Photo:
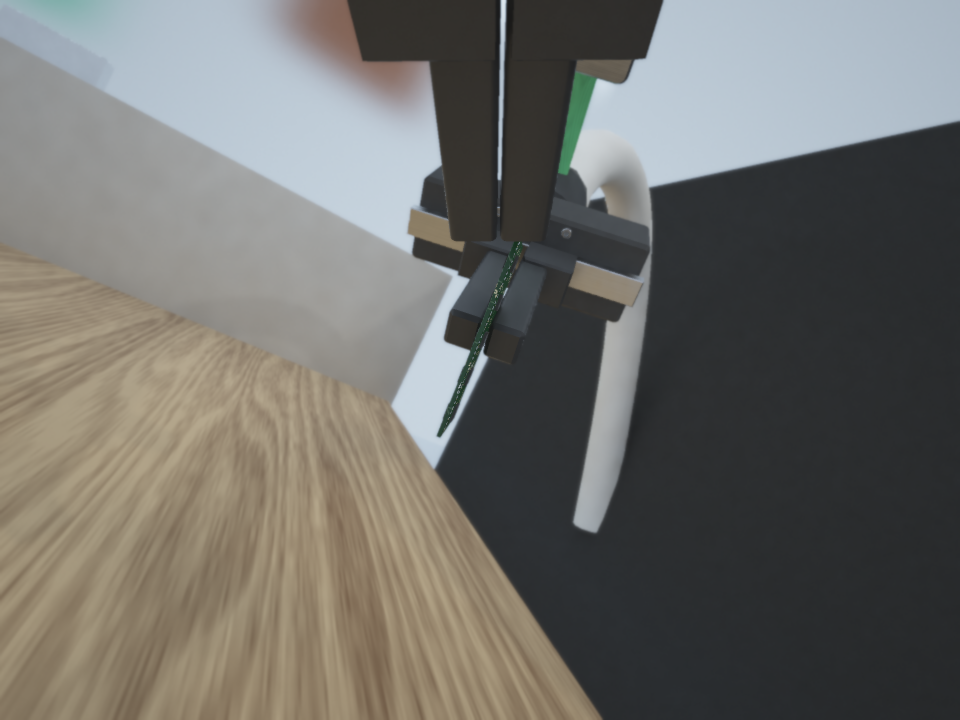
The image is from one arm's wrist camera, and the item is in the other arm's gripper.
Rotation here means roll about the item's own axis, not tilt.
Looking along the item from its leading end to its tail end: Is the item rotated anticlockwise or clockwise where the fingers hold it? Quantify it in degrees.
4° clockwise
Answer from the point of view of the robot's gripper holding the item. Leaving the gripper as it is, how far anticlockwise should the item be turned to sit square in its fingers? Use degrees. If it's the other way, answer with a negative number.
-4
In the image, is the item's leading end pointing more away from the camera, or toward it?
Toward
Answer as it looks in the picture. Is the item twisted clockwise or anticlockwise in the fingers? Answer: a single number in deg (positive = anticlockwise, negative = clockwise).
-4
